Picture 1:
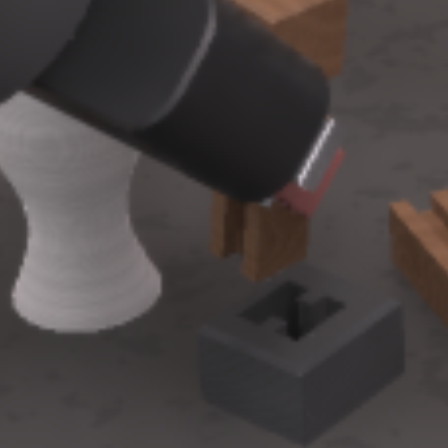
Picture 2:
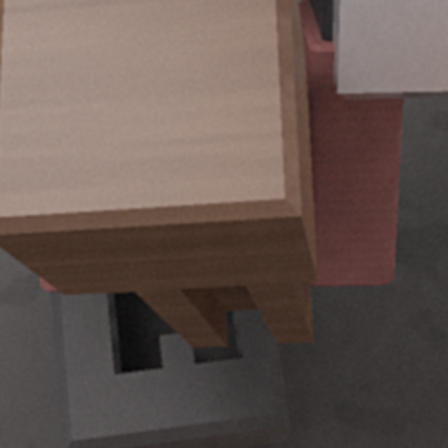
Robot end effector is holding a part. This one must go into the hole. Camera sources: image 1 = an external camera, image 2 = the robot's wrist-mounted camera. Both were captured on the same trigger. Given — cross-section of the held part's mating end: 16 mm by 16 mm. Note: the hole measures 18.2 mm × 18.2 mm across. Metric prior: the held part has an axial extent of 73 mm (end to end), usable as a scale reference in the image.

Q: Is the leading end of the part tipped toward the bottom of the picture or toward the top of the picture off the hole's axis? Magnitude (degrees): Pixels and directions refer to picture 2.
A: 2.4° up
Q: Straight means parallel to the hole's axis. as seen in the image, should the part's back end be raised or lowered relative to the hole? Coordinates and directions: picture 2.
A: it should be raised.
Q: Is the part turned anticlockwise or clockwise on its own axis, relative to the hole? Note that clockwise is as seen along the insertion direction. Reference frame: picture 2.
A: clockwise
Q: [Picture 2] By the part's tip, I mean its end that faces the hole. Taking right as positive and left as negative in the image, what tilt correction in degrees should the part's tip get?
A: -7.9°
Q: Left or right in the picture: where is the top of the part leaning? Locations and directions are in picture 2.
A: Left
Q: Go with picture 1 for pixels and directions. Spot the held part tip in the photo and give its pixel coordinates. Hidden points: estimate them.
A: (257,257)
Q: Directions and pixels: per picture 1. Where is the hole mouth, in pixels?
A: (292,310)
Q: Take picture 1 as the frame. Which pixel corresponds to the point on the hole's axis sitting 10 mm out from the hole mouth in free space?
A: (289,273)
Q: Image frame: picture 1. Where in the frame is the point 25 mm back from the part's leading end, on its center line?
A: (263,167)
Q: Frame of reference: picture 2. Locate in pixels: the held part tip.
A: (251,286)
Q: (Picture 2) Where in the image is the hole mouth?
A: (171,303)
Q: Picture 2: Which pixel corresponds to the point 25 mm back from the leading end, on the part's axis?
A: (226,239)
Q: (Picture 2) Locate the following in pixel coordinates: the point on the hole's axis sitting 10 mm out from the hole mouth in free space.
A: (168,285)
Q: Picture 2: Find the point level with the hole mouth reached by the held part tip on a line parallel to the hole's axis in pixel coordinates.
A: (249,303)
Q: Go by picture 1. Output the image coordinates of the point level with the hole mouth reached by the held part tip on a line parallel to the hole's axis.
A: (260,292)
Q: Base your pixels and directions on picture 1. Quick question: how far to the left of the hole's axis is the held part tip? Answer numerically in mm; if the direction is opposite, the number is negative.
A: +7
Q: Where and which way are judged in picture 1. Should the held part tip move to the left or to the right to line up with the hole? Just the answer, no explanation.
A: right
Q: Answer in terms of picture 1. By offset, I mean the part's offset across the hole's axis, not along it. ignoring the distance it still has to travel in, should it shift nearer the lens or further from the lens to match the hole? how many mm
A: nearer the lens, 9 mm
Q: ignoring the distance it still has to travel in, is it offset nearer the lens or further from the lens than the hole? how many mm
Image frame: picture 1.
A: further from the lens, 9 mm
